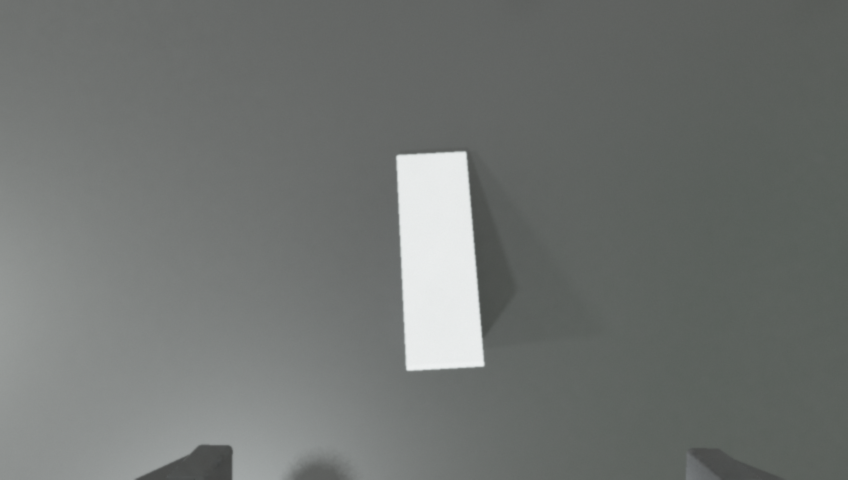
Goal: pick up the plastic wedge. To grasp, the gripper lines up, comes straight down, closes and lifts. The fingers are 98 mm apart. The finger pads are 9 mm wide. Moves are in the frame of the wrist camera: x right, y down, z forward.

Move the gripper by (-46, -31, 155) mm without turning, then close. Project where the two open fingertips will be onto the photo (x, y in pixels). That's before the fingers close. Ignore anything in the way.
(237, 280) and (446, 282)

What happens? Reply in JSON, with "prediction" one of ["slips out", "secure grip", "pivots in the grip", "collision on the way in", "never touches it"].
{"prediction": "collision on the way in"}
